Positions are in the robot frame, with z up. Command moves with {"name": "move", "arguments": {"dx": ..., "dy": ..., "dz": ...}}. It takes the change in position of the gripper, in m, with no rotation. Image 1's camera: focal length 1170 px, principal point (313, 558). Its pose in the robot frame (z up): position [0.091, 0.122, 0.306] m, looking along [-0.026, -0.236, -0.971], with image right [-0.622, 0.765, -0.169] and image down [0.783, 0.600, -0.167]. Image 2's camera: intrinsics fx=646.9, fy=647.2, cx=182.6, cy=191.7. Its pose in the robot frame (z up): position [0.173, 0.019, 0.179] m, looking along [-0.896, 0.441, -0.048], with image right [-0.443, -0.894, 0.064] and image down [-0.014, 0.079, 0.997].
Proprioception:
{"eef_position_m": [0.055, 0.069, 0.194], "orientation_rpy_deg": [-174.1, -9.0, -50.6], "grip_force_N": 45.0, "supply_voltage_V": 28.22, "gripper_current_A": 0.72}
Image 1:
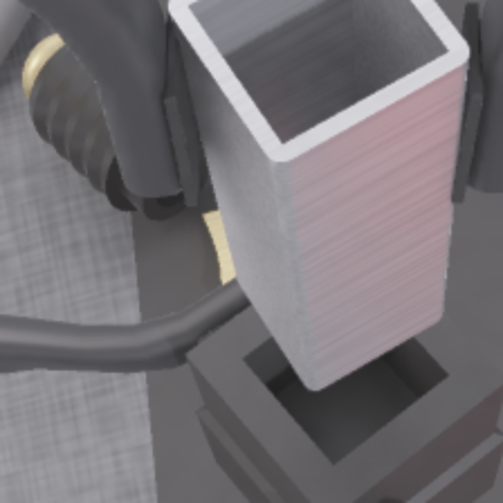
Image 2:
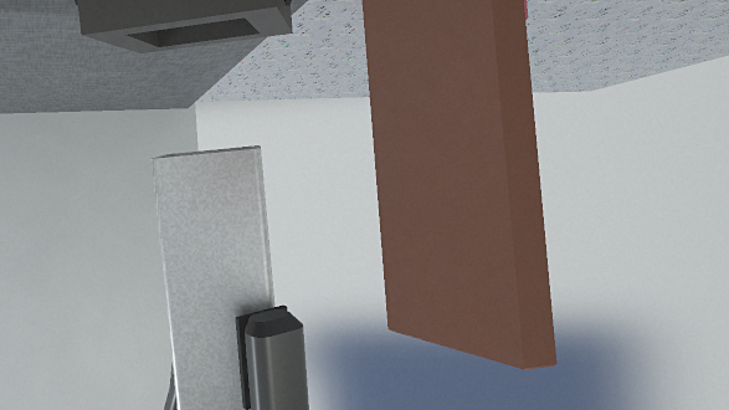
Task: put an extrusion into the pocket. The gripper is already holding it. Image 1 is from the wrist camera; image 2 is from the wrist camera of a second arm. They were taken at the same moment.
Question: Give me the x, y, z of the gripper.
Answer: [0.055, 0.069, 0.194]
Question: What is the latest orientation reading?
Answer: [-174.1, -9.0, -50.6]
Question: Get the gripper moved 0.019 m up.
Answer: {"name": "move", "arguments": {"dx": 0.000, "dy": 0.000, "dz": 0.019}}
